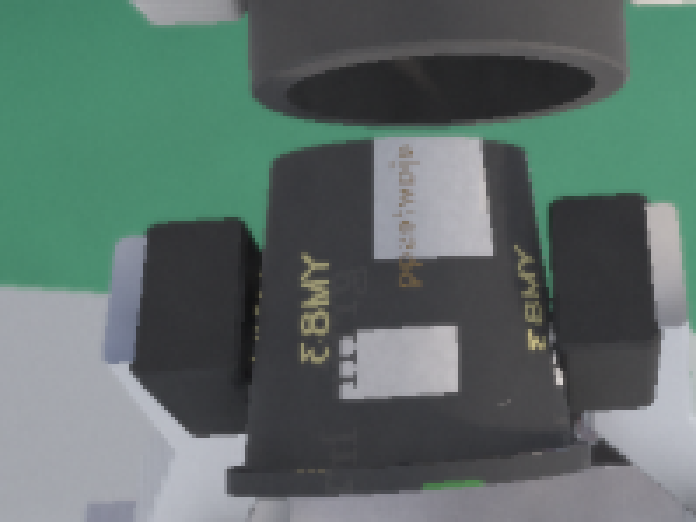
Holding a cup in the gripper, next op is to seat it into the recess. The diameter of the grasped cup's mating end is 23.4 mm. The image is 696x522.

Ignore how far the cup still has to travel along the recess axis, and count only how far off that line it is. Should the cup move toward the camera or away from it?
toward
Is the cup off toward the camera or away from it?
away
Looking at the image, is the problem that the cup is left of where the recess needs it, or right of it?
It's left of it.
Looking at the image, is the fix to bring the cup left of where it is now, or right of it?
The fix is to bring it right.
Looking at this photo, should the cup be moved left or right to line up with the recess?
It should be moved right.
